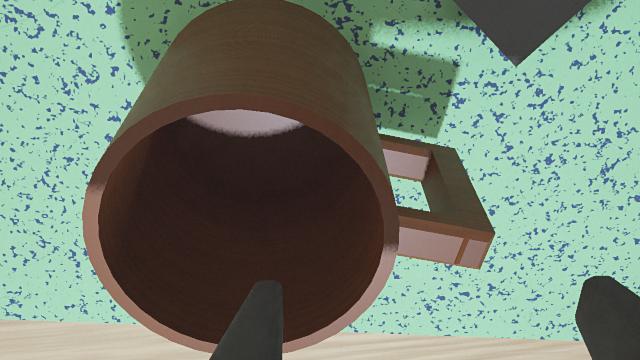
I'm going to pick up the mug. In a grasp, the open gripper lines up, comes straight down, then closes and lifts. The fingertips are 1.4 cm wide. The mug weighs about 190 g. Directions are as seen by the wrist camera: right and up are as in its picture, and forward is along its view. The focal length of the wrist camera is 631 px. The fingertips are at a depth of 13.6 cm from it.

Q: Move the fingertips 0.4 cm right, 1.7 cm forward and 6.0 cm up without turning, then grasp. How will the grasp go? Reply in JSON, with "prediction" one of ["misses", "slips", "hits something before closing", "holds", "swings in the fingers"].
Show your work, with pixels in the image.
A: Open fingertips: [303, 40] and [566, 38]
Their height above the table: 5.4 cm
Way in: a finger hits the mug at [288, 108].
Answer: {"prediction": "hits something before closing"}

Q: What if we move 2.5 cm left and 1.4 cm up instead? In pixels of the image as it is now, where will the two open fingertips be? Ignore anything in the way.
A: [165, 238] and [462, 234]

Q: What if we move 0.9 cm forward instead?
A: [285, 296] and [562, 291]
